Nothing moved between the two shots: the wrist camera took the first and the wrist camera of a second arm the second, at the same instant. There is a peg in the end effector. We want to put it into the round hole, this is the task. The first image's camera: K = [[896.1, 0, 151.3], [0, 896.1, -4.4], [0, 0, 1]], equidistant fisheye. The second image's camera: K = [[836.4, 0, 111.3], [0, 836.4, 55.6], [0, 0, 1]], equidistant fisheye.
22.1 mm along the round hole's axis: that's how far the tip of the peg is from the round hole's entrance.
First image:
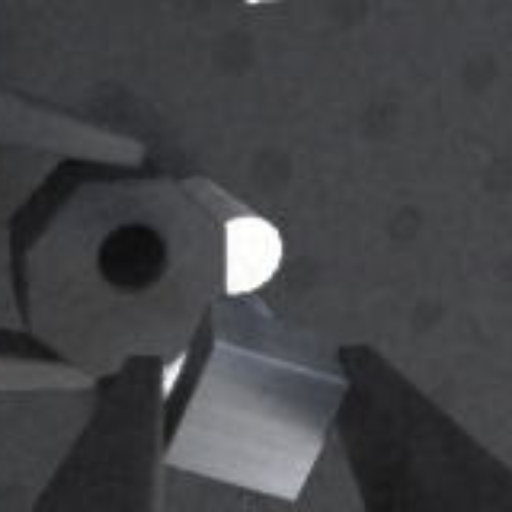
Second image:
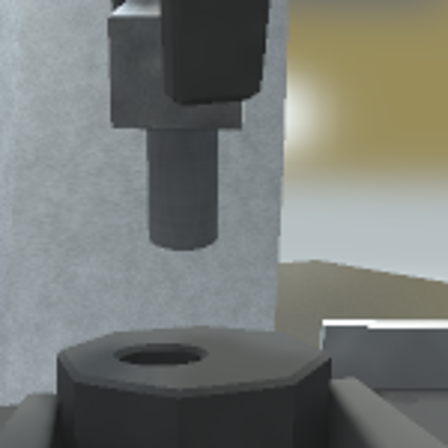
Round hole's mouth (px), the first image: [132, 258]
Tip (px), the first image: [237, 323]
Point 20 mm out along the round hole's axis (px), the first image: [154, 289]
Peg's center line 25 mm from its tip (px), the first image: [245, 365]
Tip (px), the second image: [183, 236]
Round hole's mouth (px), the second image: [160, 354]
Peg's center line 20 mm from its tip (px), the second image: [182, 152]
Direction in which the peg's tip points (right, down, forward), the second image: [0.03, 0.98, 0.20]
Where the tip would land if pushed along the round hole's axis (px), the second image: [183, 331]
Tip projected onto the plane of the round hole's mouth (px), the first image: [206, 287]
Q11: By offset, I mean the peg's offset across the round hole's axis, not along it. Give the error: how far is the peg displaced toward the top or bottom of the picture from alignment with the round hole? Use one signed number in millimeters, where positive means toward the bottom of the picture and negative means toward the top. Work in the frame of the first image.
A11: +10.3 mm
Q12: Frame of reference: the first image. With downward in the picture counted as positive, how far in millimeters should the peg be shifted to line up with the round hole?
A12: -10.3 mm
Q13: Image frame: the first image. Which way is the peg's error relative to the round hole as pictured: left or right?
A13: Right
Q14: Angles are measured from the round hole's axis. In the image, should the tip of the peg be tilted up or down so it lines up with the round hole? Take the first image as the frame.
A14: up
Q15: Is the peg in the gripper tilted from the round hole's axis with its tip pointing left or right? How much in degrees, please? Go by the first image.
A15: Right, 17.3°
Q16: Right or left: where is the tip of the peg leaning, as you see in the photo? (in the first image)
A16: right
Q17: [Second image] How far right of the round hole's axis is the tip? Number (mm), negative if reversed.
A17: 5.0
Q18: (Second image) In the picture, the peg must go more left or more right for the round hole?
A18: More left
